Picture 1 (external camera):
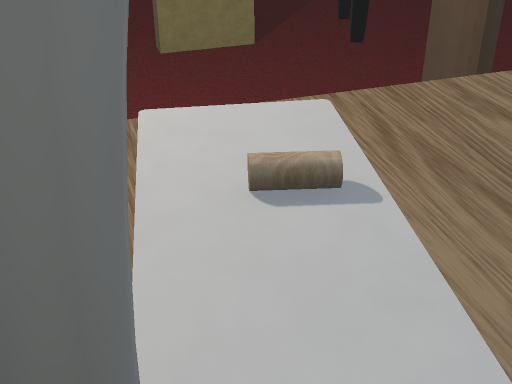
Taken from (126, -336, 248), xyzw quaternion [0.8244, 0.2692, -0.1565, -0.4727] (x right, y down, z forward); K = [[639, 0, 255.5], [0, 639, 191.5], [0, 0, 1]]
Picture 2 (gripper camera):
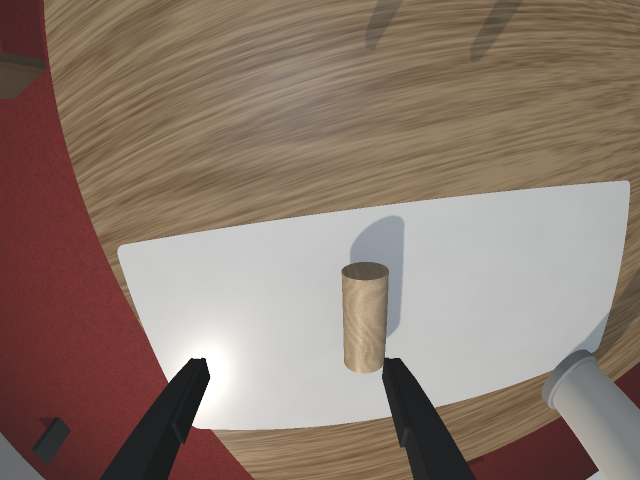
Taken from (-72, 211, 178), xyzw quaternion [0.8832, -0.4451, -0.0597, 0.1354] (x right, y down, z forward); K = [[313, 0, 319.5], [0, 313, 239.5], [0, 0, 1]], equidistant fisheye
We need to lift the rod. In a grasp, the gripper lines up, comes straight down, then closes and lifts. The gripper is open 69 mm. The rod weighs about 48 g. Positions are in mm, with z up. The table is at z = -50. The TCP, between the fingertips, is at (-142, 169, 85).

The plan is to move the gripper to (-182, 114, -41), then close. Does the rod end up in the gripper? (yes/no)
no

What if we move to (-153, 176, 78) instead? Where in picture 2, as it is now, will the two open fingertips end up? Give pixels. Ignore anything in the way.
(189, 364) and (351, 367)

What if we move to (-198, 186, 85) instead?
(137, 409) and (270, 425)

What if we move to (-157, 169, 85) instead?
(194, 386) and (358, 389)
